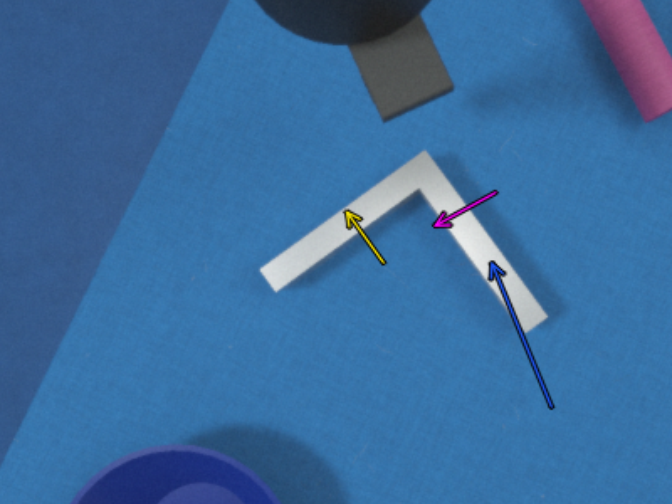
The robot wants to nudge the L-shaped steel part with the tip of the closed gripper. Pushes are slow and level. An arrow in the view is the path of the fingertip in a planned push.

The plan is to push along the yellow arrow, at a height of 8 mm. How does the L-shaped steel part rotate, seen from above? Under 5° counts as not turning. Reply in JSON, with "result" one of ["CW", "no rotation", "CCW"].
{"result": "CW"}
